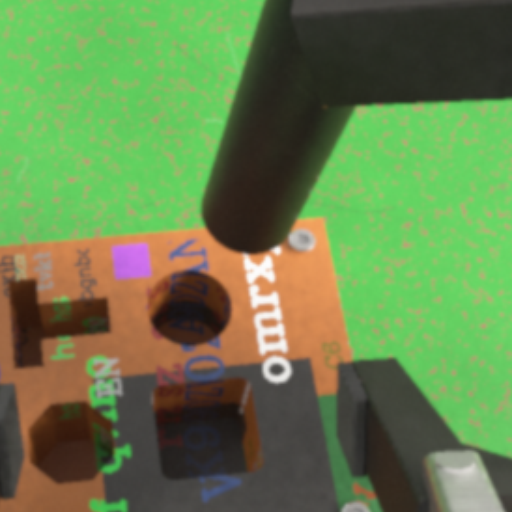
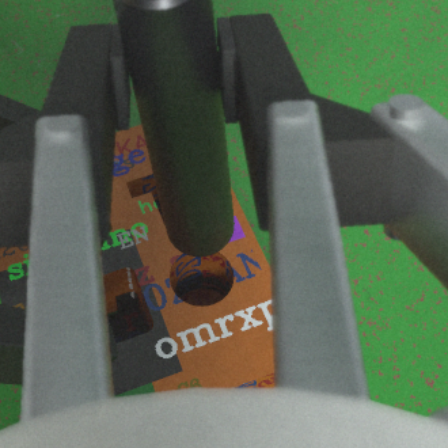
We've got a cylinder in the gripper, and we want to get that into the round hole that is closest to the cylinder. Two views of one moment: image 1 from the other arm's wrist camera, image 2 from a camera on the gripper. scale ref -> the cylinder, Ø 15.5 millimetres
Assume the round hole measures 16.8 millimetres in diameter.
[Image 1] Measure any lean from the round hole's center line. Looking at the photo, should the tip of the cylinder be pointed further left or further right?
It should be pointed further right.
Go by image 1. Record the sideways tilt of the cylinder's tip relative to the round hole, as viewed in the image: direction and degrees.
Left, 6°
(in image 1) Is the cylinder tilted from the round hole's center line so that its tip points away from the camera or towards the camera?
Away
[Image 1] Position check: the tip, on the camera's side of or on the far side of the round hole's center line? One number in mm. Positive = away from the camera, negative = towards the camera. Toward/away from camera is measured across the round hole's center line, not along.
0
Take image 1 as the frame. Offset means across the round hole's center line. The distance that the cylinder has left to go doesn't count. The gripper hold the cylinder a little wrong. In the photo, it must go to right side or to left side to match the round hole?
Left side
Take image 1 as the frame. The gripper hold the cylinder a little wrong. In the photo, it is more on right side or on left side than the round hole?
Right side
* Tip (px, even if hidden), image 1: [246, 214]
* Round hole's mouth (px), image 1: [189, 307]
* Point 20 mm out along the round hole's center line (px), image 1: [195, 257]
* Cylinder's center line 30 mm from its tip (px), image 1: [289, 111]
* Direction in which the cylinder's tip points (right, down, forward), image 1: [-0.12, 0.31, 0.94]
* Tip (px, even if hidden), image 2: [200, 226]
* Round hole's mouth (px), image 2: [201, 276]
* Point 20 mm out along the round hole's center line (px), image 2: [200, 236]
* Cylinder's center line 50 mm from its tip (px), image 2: [180, 107]
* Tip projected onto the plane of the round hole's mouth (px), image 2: [203, 303]
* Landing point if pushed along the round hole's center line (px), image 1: [227, 314]
